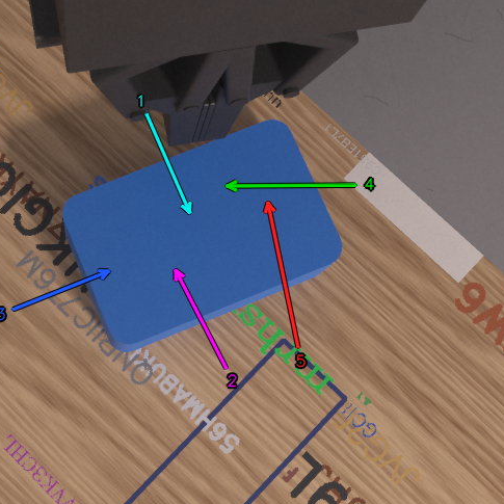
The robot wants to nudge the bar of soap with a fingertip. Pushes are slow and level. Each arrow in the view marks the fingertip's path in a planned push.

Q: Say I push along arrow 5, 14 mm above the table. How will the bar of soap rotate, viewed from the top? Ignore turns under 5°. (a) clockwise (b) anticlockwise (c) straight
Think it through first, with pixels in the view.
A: The push goes from (298, 346) to (267, 202).
In the view, it goes mostly up.
The center of mass is at (198, 237).
The push's line passes right of the center of mass.
Pushing up, right of the center of mass, turns it counterclockwise.
Answer: b
